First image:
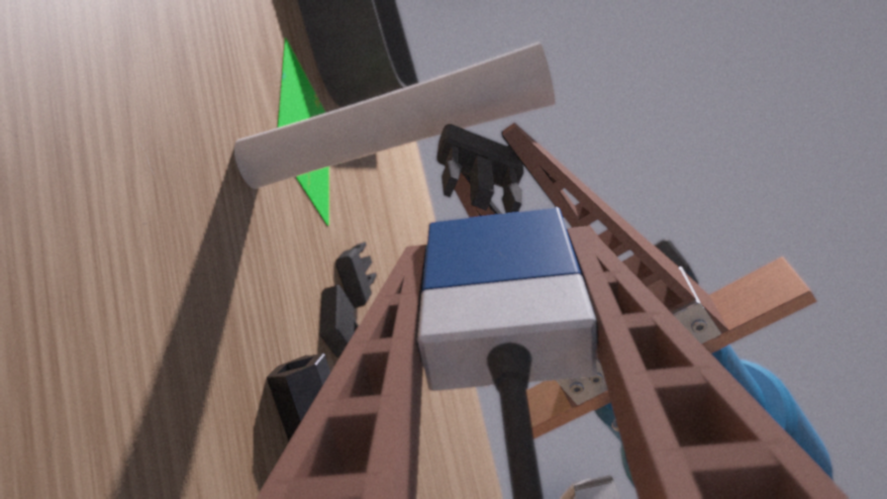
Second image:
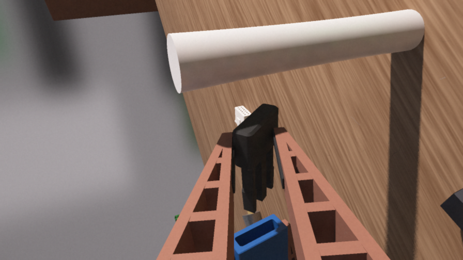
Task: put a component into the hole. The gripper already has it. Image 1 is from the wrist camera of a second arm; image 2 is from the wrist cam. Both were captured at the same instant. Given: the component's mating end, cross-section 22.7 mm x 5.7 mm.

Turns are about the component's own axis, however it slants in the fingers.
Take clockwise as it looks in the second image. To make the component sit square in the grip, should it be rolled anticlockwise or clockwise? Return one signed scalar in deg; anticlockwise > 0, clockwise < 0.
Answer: 31
